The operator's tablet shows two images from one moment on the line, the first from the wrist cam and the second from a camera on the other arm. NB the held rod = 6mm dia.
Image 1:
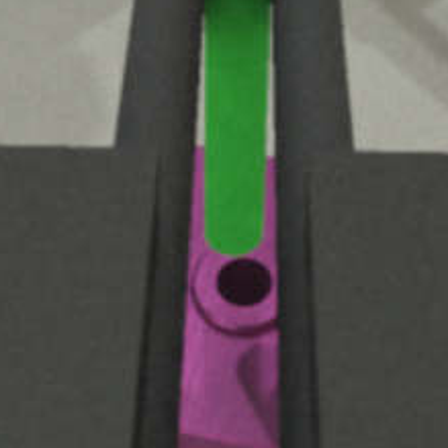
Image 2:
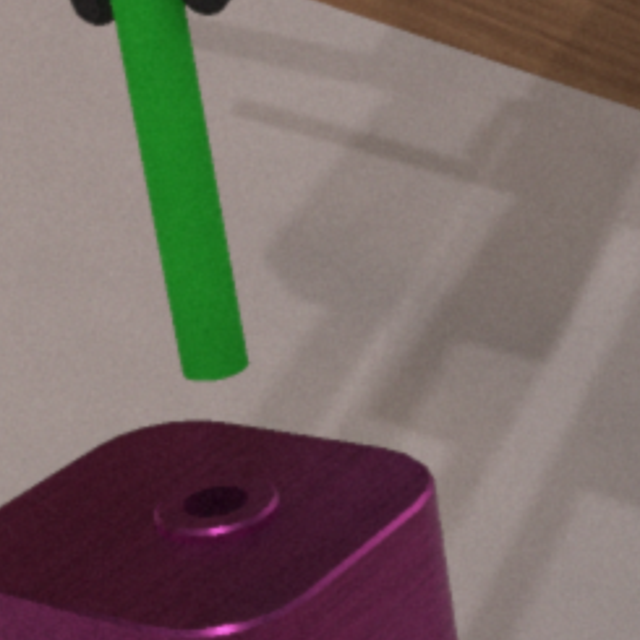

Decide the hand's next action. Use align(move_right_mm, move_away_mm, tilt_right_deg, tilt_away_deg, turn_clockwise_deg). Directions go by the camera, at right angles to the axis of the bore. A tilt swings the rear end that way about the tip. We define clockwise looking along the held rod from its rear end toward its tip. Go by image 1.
align(1.2, 2.4, 0, 0, 0)
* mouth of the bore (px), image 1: [244, 282]
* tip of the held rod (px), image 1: [233, 231]
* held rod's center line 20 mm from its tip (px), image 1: [236, 102]
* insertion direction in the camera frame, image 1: [-0.02, 0.78, 0.63]
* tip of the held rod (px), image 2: [215, 368]
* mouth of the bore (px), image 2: [215, 501]
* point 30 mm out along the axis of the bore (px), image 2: [155, 188]
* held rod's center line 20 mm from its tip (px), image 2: [176, 154]
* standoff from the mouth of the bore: 12.2 mm
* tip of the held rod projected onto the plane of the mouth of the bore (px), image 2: [238, 490]
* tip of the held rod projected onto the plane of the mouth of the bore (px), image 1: [232, 300]
